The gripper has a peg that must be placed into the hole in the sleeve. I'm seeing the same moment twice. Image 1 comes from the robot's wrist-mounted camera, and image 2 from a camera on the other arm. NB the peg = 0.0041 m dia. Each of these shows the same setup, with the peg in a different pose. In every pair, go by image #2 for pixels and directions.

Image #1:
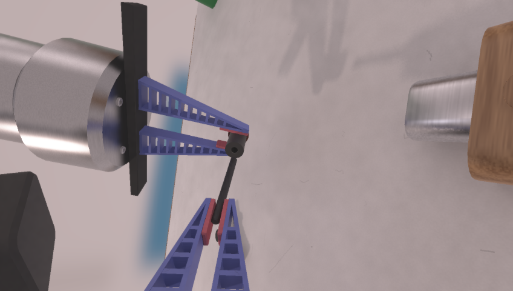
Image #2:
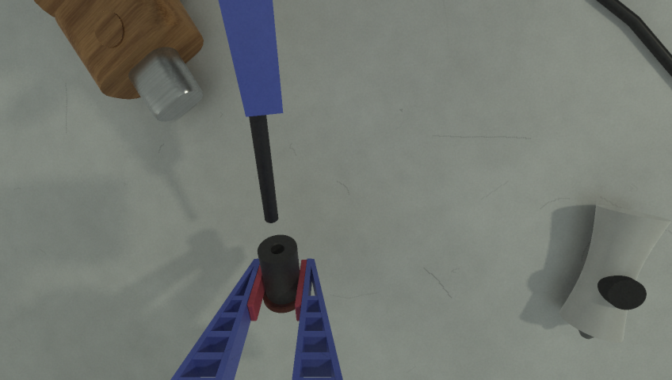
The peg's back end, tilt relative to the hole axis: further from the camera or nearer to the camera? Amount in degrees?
nearer, 2.0 degrees
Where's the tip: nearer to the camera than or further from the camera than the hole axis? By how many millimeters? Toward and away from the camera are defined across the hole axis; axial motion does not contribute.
further, 1.3 mm

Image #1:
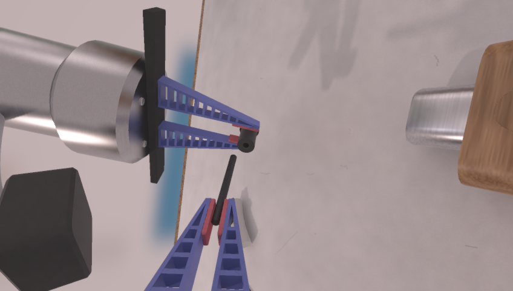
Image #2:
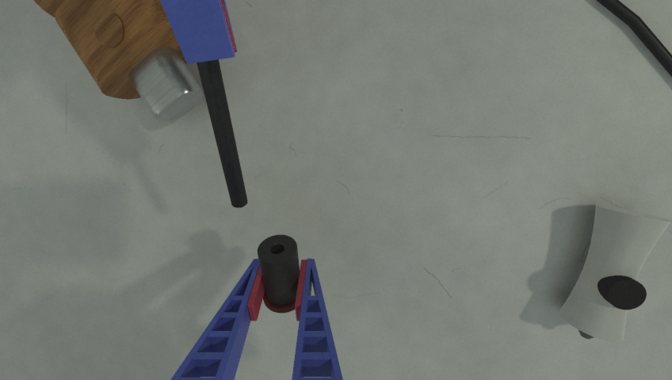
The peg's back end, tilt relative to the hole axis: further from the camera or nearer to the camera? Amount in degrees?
further, 0.2 degrees
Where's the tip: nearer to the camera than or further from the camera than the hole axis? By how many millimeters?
nearer, 3.8 mm

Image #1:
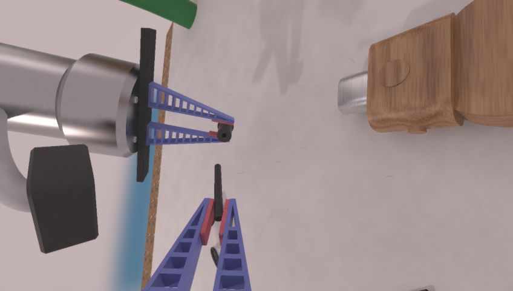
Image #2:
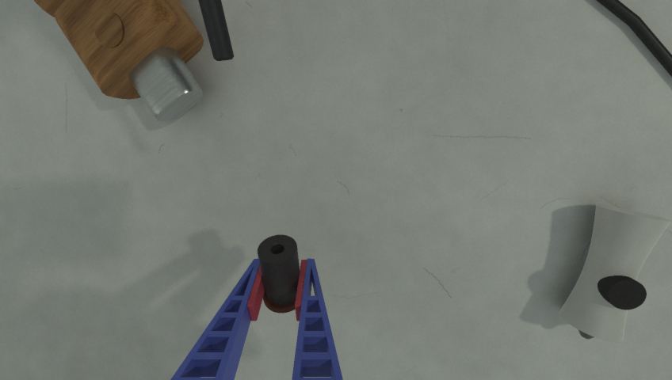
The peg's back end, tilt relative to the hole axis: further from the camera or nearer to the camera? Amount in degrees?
further, 6.0 degrees
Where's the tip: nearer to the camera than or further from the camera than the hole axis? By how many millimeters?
0.0 mm
